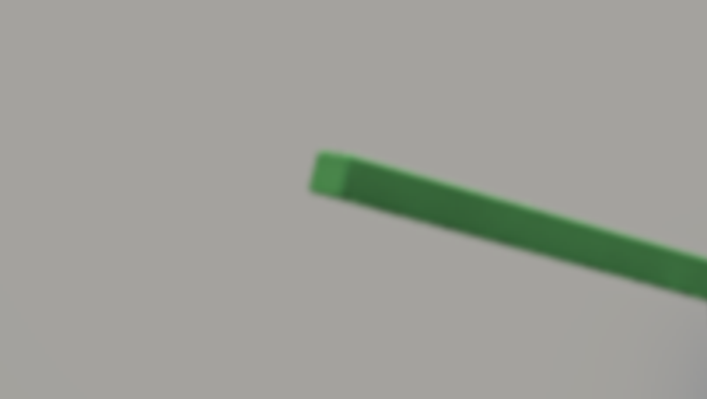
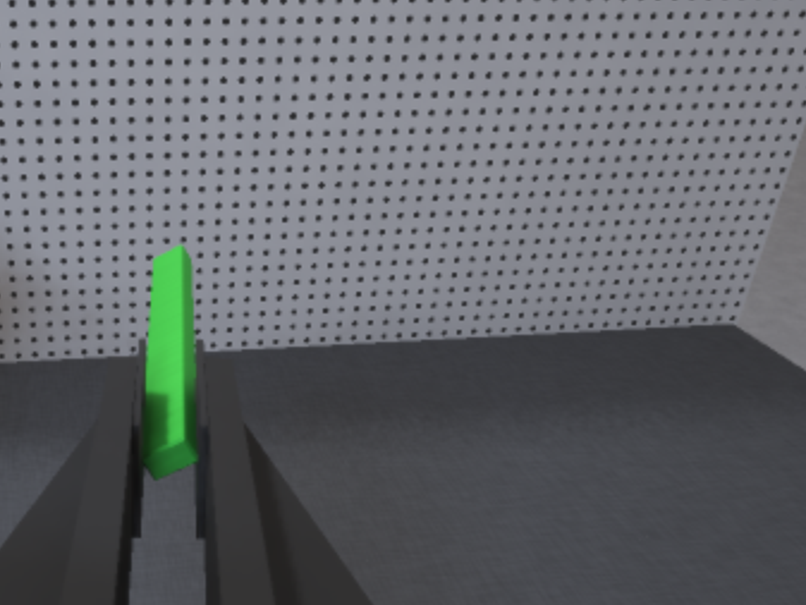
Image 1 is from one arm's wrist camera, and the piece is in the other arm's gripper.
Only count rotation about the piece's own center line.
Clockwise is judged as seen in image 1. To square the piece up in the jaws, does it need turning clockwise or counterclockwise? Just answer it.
Counterclockwise
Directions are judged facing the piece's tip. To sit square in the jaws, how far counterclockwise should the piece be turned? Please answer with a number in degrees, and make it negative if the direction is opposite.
30
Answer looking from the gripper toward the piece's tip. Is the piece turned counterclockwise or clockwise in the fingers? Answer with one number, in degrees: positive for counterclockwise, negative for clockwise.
30
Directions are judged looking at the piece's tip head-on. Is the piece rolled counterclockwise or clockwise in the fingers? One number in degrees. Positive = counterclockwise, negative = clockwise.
-30
